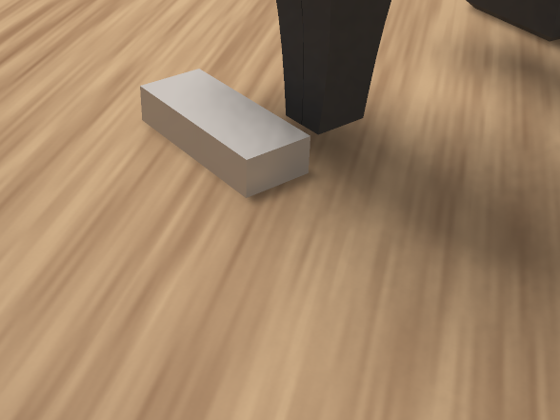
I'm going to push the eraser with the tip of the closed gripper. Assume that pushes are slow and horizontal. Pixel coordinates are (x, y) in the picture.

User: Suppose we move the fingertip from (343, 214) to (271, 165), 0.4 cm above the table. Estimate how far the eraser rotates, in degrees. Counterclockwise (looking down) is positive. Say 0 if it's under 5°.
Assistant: 0
